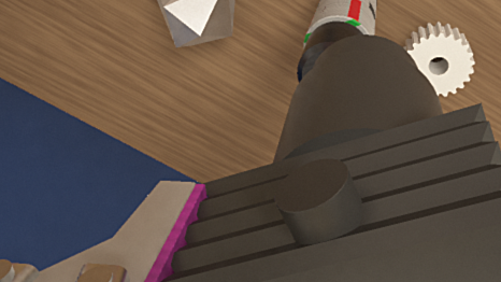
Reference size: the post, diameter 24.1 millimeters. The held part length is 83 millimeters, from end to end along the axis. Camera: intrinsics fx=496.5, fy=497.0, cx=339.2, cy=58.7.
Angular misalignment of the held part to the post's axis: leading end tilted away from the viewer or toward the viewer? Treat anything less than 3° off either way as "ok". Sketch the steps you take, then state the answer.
If it were straight, the held part would be seen about 27° from end-on
It's seen about 27° from end-on
Its back end leans 27 - 27 = 0°
=> ok
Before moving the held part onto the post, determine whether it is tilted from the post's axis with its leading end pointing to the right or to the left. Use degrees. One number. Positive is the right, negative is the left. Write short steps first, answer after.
Leading end at (365, 86)
50 mm back along its center line: (364, 196)
If it were straight, that would be at (355, 196)
The difference has a component of 8.8 px to the right
At about 4.86 px/mm, that's 8.8 / 4.86 = 1.8 mm
Its back end leans asin(1.8 / 50) = 2° that way, so its leading end points to the left
=> -2
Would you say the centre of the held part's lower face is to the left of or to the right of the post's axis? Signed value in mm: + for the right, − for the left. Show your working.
Leading end at (365, 86), post at (331, 77)
Gap along the axis ≈ 16.6 mm
Pushed straight on, it lands at (367, 63)
Its miss has a component of 33.0 px to the right
Scale that way ≈ 3.01 px/mm
Offset = 33.0 / 3.01 = 11.0 mm
=> +11.0
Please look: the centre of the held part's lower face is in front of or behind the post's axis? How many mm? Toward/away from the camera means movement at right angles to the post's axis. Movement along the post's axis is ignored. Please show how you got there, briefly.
Leading end at (365, 86), post at (331, 77)
Gap along the axis ≈ 16.6 mm
Pushed straight on, it lands at (367, 63)
Its miss has a component of 19.4 px toward the viewer
Scale that way ≈ 2.73 px/mm
Offset = 19.4 / 2.73 = 7.1 mm
=> 7.1 mm in front
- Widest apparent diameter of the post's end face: 60 px
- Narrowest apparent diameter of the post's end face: 53 px
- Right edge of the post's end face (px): (360, 82)
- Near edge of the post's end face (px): (335, 50)
